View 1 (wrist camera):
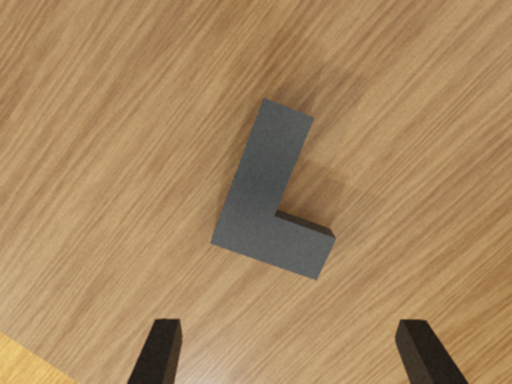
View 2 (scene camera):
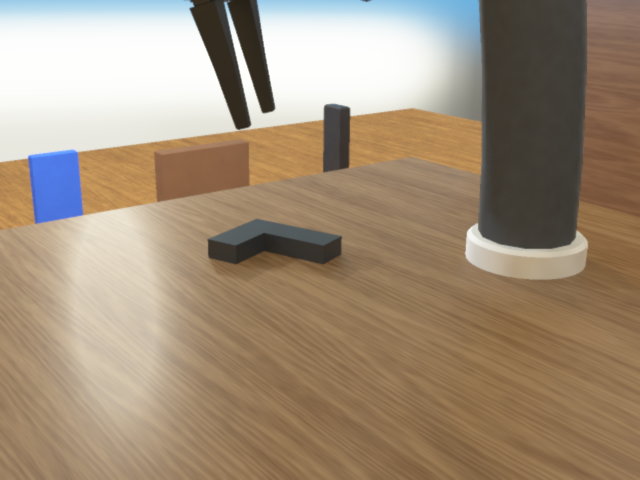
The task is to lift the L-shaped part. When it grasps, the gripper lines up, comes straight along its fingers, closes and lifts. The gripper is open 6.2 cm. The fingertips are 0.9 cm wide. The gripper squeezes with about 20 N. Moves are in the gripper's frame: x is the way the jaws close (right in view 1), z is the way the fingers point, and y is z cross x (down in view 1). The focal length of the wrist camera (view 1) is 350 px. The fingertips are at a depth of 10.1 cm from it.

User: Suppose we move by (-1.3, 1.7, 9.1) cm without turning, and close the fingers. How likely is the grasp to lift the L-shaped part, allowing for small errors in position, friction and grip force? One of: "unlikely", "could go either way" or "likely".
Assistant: could go either way

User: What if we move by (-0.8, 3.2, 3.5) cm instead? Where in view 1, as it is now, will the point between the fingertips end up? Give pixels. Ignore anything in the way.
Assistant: (260, 309)

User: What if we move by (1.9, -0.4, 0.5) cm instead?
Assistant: (353, 303)

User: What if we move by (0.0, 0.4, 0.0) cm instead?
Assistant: (288, 336)

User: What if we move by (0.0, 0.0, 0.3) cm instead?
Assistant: (288, 319)

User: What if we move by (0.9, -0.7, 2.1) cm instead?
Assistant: (313, 260)

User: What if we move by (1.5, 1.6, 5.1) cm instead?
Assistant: (313, 255)
